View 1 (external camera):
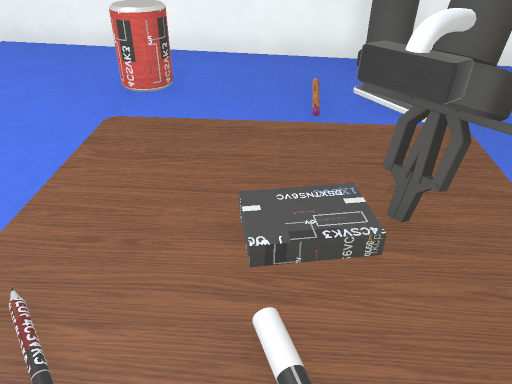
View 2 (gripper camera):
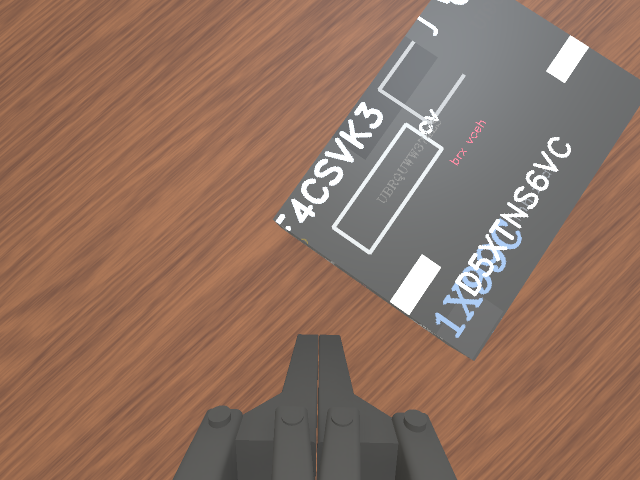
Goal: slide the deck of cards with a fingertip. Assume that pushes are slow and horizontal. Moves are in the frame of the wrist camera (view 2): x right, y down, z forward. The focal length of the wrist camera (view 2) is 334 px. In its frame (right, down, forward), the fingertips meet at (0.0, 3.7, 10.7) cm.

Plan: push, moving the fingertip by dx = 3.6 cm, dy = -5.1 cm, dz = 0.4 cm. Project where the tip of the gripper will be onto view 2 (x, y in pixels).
(426, 195)

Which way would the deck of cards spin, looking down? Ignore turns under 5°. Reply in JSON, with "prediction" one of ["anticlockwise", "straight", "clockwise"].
{"prediction": "straight"}
